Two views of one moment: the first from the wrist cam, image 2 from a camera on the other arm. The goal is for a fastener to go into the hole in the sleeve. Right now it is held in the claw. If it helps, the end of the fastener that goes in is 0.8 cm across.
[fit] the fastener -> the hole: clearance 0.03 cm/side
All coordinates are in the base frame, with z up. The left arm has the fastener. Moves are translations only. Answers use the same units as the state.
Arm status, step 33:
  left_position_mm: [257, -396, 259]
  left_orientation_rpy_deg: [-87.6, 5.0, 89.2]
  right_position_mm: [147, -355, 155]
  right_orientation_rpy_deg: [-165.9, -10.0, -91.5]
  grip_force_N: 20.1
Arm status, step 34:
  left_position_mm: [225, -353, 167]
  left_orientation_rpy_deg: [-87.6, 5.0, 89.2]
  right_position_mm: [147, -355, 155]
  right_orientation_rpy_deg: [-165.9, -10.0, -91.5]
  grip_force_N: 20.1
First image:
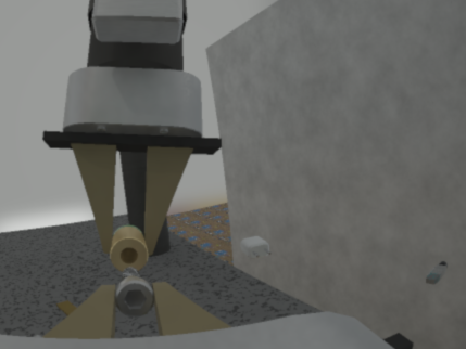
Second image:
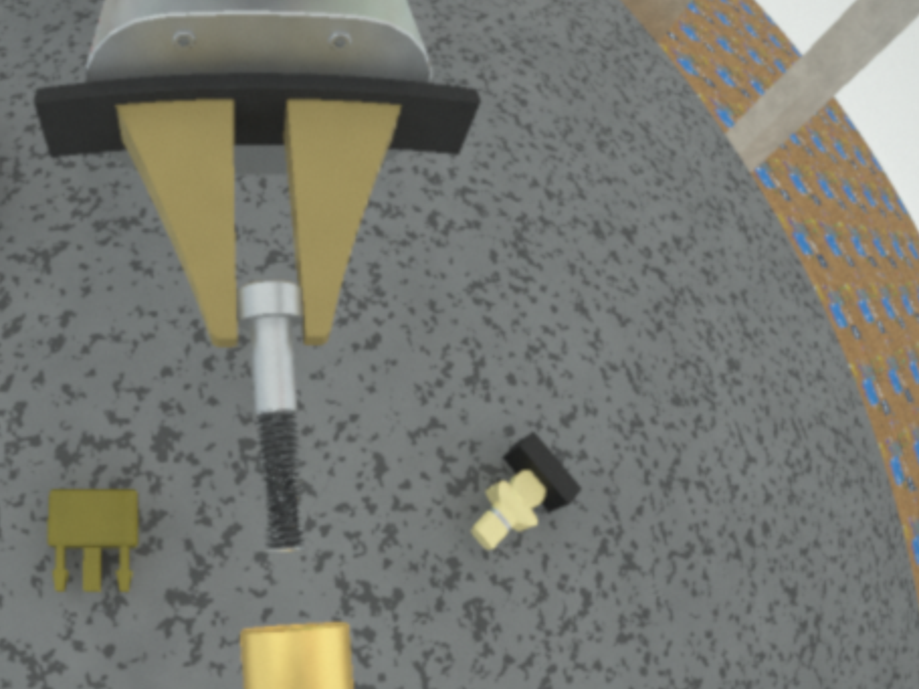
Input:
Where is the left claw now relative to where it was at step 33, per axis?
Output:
[-32, 43, -92]

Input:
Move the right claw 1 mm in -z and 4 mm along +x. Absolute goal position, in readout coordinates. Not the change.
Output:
[151, -355, 154]

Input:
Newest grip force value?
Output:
20.1 N
